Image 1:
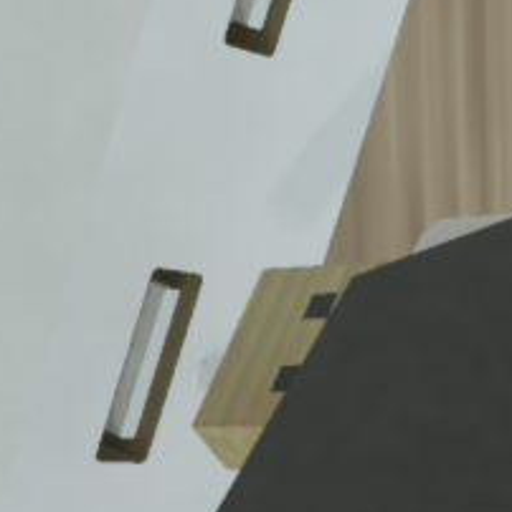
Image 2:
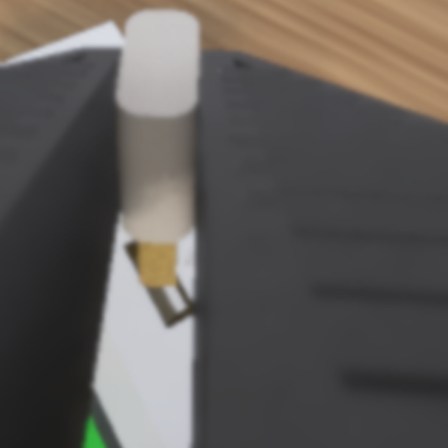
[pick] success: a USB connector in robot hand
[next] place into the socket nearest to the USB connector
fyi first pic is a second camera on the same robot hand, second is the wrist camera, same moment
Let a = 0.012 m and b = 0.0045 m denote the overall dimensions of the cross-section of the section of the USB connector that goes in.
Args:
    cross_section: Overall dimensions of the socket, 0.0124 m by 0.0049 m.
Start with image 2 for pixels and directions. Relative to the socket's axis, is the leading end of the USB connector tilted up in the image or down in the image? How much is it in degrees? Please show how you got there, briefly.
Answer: Leading end at (160, 247)
30 mm back along its center line: (159, 71)
If it were straight, that would be at (217, 151)
The difference has a component of 85.7 px up in the image
At about 8.83 px/mm, that's 85.7 / 8.83 = 9.7 mm
Its tail end leans asin(9.7 / 30) = 19° that way, so its leading end points down in the image
Answer: down, 19°

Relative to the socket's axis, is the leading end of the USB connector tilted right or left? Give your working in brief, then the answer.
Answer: Leading end at (160, 247)
30 mm back along its center line: (159, 71)
If it were straight, that would be at (217, 151)
The difference has a component of 48.6 px left
At about 9.69 px/mm, that's 48.6 / 9.69 = 5.0 mm
Its tail end leans asin(5.0 / 30) = 10° that way, so its leading end points right
Answer: right

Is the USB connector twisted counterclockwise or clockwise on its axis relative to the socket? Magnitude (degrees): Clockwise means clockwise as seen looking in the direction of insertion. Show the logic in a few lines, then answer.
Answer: Across its leading end, its midline runs from (142, 246) to (177, 248)
Matched to the socket, that would run from (145, 254) to (174, 239)
So it's rolled about 35° clockwise
Answer: clockwise, 35°

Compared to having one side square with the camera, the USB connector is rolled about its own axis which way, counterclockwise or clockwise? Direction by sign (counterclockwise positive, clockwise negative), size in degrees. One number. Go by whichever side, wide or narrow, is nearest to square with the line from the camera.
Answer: -3

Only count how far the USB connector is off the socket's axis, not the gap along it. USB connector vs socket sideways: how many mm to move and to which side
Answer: 1.1 mm, right

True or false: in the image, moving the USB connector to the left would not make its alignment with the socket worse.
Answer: False

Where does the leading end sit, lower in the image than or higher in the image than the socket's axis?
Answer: higher

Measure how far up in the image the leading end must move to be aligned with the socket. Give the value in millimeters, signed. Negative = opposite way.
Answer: -2.1
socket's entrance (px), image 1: (149, 367)
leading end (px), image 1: (243, 368)
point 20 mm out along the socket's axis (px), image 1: (405, 489)
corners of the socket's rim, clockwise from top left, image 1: (153, 266), (205, 274), (146, 463), (93, 461)
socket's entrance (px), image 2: (159, 278)
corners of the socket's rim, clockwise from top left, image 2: (121, 245), (152, 229), (198, 312), (167, 330)
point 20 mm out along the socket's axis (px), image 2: (191, 229)
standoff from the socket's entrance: 6.7 mm
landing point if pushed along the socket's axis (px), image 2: (151, 262)
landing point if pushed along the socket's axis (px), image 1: (161, 330)
